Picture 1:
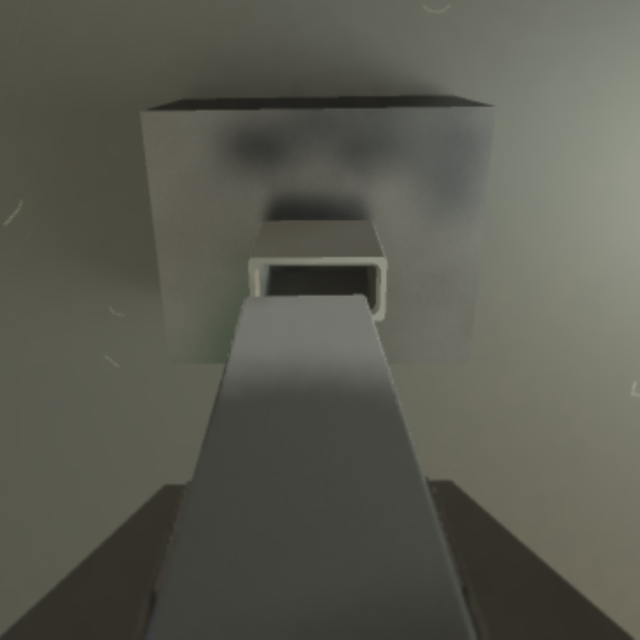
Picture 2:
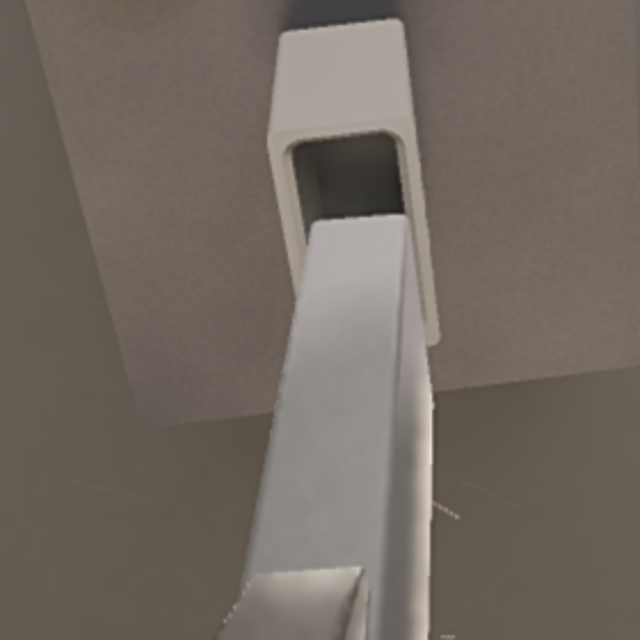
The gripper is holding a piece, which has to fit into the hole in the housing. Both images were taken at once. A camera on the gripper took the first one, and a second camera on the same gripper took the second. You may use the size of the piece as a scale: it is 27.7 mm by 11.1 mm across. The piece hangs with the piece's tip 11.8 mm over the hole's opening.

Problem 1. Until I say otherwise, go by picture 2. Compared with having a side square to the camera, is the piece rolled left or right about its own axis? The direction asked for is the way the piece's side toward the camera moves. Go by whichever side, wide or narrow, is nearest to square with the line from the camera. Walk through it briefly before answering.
Across its tip, its midline runs from (327, 323) to (421, 315)
Square to the camera, that would run from (326, 315) to (421, 323)
So it's rolled about 11° left
Answer: Left
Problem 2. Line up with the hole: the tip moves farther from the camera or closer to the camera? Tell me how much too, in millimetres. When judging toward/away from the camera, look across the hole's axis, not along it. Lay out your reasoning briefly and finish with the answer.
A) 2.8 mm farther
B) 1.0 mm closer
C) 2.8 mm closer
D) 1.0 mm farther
Picture 2: tip at (374, 319), hole at (357, 244)
Picture 1: tip at (305, 318), hole at (317, 289)
Let g be the gap along the axis, d the offset away from picture 2's camera, and s the offset to the right in picture 2
s ≈ 1.7 mm
In picture 2 it looks 8.8 mm out along the axis: 0.55 g + 0.83 d - 0.01 s = 8.8
In picture 1 it looks -2.9 mm across the axis (right is positive): -0.99 d - 0.1 s = -2.9
Solving: g = 11.9 mm, d = 2.8 mm
Answer: C
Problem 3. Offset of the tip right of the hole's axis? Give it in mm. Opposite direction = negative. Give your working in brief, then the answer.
Tip at (374, 319), hole at (357, 244)
Gap along the axis ≈ 11.8 mm
Pushed straight in, it lands at (372, 261)
Its miss has a component of 14.0 px right
Scale that way ≈ 8.03 px/mm
Offset = 14.0 / 8.03 = 1.7 mm
Answer: +1.7
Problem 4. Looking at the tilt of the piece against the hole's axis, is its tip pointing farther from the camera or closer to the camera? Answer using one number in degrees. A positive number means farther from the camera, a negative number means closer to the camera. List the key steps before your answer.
If it were straight, the piece would be seen about 37° from end-on
It's seen about 36° from end-on
Its tail end leans 37 - 36 = 1° closer to the camera, so its tip points farther from the camera
Answer: +1
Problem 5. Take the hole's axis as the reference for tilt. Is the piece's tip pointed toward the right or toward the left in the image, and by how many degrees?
Toward the right, 4°
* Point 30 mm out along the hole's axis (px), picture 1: (318, 358)
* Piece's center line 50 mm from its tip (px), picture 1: (307, 481)
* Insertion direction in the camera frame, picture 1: [0.02, -0.32, 0.95]
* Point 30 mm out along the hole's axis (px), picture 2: (360, 407)
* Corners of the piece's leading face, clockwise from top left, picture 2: (309, 221), (408, 213), (433, 409), (342, 416)
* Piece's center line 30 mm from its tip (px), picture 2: (356, 508)
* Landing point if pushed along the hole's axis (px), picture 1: (306, 295)
